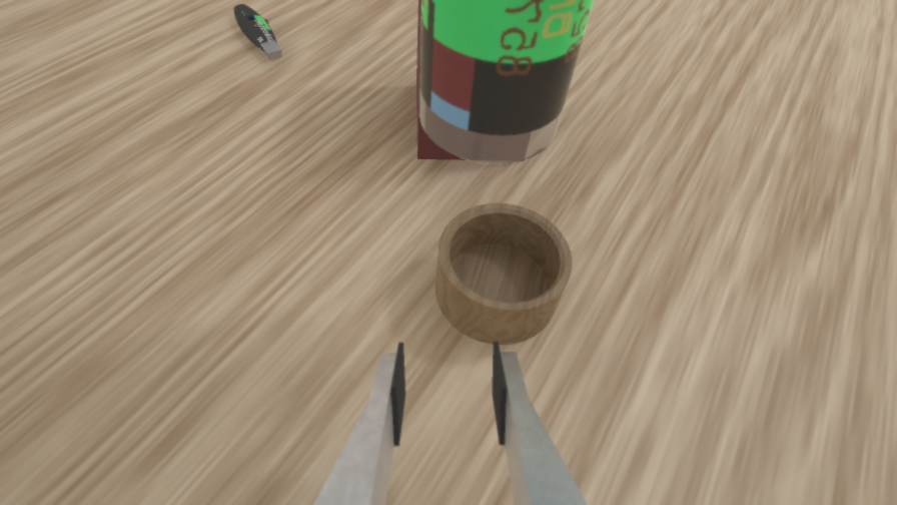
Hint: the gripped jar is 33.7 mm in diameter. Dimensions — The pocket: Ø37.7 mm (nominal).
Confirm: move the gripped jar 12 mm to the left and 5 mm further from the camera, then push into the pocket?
Not yet. That move goes the wrong way. Shift the gripped jar 12 mm to the right and 5 mm further from the camera. Then guide it straight in.
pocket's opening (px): (505, 252)
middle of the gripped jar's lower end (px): (487, 123)
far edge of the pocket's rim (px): (512, 212)
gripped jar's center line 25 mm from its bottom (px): (501, 26)
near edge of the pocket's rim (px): (497, 298)
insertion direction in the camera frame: [-0.07, 0.61, 0.79]
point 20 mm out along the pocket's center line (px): (515, 212)
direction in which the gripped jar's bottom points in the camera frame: [-0.06, 0.61, 0.79]
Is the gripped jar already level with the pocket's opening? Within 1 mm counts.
no
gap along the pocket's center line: 55 mm
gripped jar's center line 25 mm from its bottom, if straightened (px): (503, 26)
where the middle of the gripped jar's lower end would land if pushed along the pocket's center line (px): (466, 256)
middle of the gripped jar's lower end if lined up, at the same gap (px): (539, 119)
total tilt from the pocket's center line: 1 degree
